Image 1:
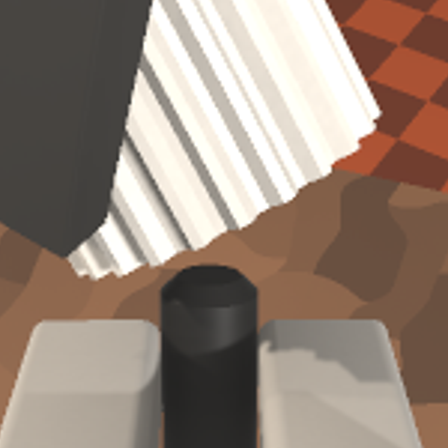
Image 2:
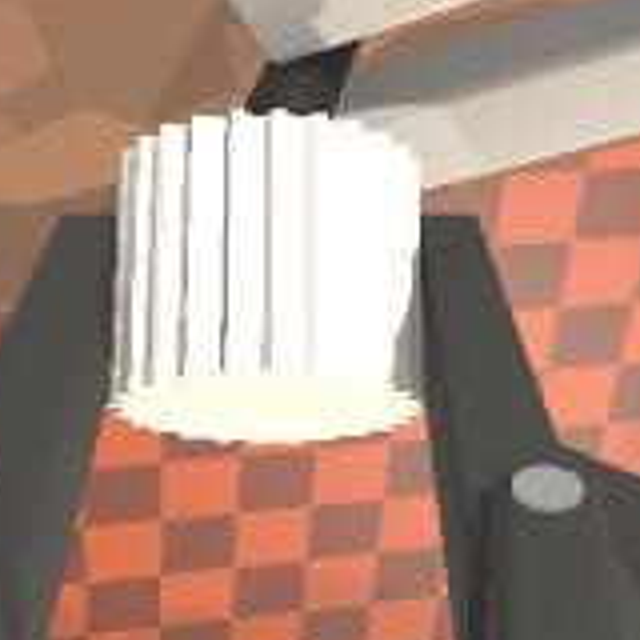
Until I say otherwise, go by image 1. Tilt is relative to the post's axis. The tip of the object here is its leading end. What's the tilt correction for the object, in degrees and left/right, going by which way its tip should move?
28° left

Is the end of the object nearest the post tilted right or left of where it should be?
right

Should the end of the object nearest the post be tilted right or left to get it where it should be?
left

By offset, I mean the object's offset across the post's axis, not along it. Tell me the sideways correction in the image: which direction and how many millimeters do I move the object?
Left, 1.3 mm

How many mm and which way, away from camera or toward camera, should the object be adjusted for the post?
2.2 mm away from the camera.

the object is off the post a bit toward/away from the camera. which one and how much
toward, 2.2 mm

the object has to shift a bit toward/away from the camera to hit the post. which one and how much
away, 2.2 mm
